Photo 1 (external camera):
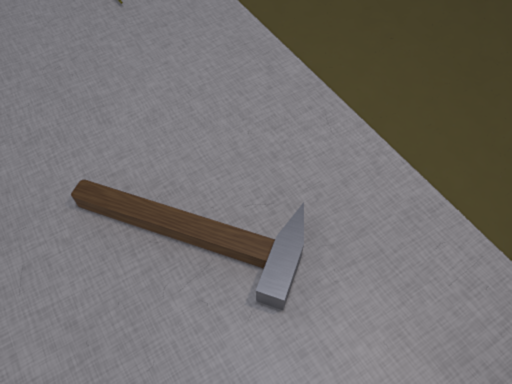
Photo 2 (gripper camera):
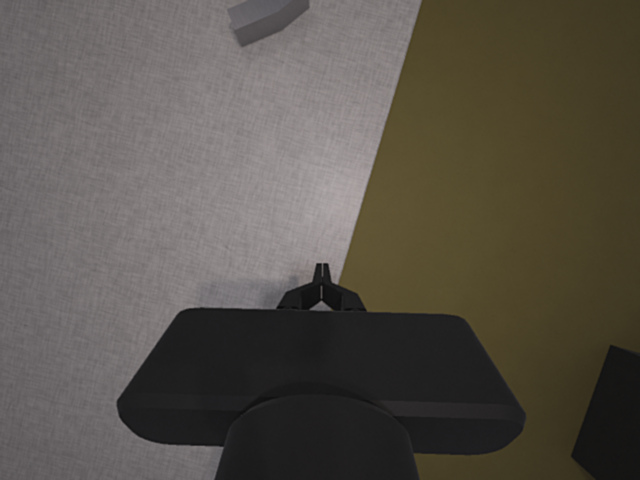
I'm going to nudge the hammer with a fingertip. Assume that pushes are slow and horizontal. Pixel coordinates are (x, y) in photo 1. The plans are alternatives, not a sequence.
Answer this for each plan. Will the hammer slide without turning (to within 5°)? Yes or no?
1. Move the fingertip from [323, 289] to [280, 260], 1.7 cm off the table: Yes
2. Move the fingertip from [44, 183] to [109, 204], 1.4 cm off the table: Yes
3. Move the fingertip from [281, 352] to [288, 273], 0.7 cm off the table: No
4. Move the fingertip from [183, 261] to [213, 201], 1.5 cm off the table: No
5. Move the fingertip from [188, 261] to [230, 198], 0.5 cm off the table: No
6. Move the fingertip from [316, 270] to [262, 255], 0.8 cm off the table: Yes
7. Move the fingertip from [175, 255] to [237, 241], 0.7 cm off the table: No
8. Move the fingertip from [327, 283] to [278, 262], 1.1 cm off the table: Yes
